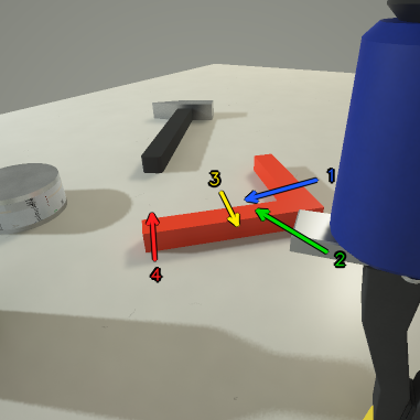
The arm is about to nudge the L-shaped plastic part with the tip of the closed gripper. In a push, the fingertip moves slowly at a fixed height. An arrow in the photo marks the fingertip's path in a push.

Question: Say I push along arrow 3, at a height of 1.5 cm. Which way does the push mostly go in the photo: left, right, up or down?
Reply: down

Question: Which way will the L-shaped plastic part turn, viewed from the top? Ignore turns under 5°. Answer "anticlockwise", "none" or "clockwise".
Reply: anticlockwise
